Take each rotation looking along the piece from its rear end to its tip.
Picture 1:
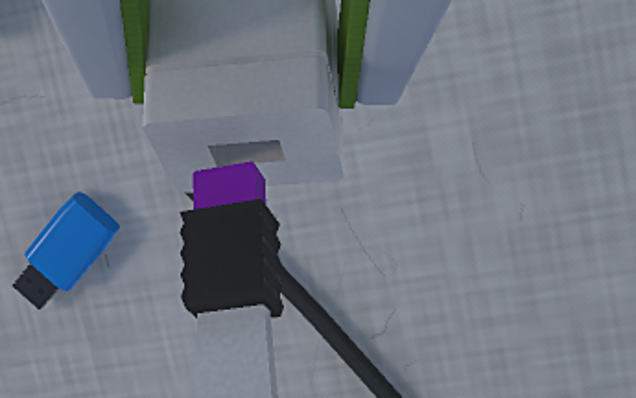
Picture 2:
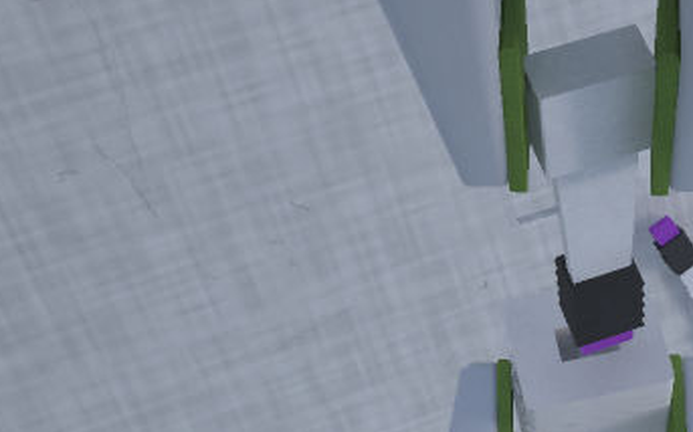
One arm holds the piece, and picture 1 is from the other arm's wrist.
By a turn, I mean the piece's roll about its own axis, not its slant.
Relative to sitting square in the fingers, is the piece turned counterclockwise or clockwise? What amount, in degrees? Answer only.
21° counterclockwise
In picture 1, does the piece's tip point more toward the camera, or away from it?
away
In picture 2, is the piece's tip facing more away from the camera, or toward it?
away
